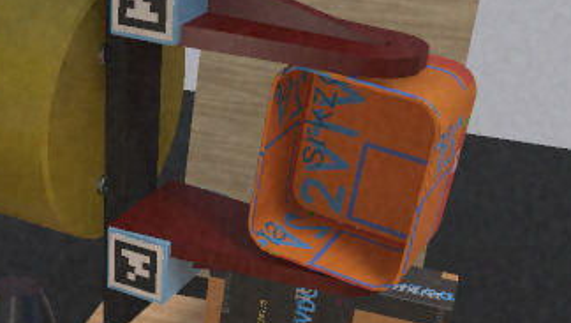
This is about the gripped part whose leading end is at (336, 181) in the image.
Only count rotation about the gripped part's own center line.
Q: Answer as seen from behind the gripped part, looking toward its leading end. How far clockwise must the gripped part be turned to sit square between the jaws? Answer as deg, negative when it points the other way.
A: +5
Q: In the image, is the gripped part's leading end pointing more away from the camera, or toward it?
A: toward
